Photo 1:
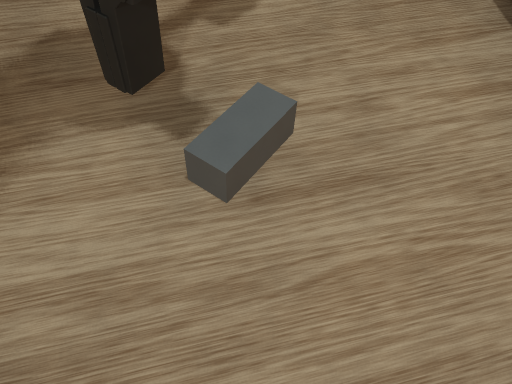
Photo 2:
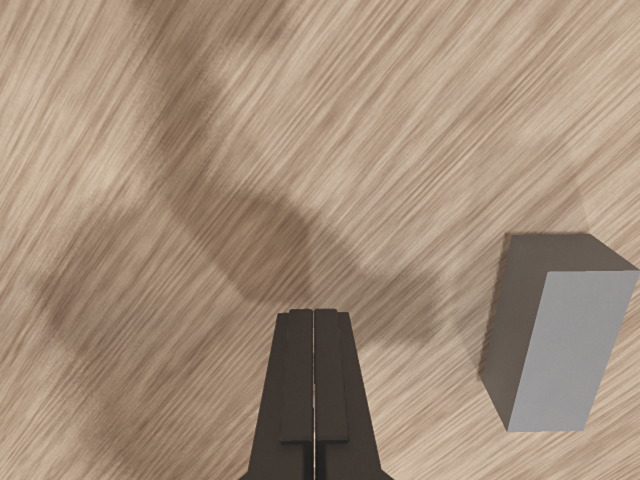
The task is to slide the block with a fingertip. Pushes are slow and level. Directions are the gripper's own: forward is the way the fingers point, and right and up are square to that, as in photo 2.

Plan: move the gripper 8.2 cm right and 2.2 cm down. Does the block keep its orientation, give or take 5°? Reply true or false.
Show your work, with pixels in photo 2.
The push goes from (313, 347) to (584, 401).
In photo 2, it goes mostly right.
The center of mass is at (548, 334). Projected to the push's height, it's at (555, 344).
The push's line passes below the center of mass.
Pushing right, below the center of mass, turns it counterclockwise.
Answer: false

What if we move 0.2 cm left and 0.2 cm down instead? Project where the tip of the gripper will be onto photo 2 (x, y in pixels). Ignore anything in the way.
(307, 353)

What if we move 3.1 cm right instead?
(425, 346)

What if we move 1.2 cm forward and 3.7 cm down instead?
(314, 411)

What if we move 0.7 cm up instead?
(313, 326)

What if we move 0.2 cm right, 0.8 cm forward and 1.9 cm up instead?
(320, 273)
